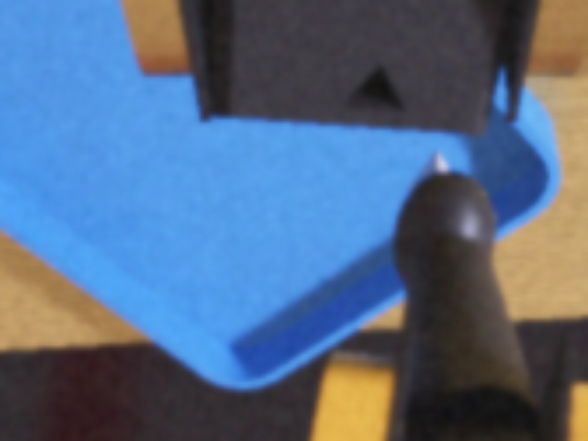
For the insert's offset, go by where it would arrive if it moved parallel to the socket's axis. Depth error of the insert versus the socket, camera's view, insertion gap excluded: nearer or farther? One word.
farther

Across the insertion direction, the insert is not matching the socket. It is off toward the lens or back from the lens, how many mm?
Back from the lens, 6 mm.

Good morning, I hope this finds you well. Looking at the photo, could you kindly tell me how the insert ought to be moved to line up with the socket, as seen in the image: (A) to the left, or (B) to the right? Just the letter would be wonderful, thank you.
A

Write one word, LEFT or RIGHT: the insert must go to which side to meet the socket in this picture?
LEFT

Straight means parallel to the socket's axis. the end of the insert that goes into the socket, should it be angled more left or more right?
right

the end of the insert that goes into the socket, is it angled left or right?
left

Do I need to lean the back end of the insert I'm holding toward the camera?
No.
